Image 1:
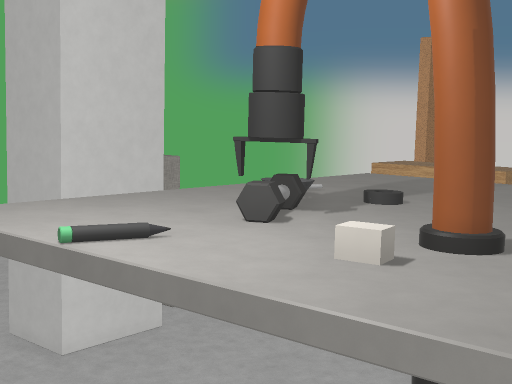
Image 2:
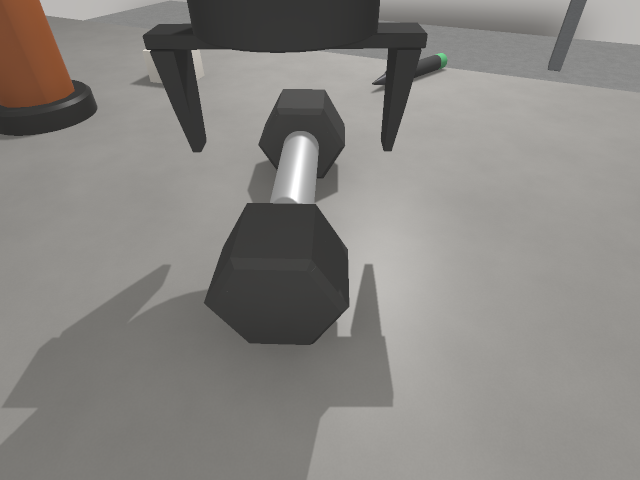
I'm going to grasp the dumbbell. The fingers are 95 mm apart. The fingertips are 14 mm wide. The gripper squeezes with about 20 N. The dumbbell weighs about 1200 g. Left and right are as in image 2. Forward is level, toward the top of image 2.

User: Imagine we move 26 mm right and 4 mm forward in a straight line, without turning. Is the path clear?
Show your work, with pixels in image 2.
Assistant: Path of the gripper's tip: [293, 146] to [341, 143]
Height above the table: 52 mm to 52 mm
Nothing is in the way.
Answer: Yes.
